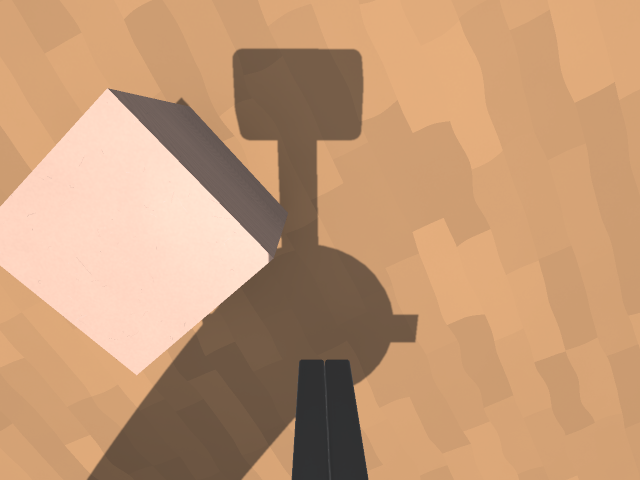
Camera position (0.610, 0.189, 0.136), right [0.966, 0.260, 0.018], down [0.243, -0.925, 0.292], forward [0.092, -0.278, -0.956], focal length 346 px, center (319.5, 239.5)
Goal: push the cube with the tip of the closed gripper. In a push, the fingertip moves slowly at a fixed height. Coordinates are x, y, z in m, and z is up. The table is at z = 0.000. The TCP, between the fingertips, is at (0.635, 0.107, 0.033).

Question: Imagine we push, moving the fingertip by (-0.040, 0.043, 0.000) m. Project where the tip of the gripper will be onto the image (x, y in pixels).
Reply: (236, 246)

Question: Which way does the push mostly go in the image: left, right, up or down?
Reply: up

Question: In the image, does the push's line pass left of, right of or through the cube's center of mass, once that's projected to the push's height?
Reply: Right of it

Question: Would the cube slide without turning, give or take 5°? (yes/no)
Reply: no

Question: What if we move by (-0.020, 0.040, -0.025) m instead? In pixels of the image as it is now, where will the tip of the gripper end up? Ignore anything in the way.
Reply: (300, 245)

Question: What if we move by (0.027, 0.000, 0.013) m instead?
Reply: (403, 427)

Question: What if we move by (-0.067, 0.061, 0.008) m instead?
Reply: (145, 169)

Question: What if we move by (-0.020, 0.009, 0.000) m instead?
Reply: (274, 350)
